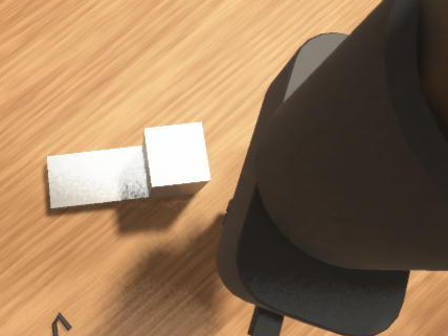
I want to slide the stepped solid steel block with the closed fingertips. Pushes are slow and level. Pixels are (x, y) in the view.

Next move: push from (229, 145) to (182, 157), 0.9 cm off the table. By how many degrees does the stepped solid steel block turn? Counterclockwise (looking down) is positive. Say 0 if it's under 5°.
0

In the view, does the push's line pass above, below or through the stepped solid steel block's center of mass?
Through it

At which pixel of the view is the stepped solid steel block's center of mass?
(151, 167)

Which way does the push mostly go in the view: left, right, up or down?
left
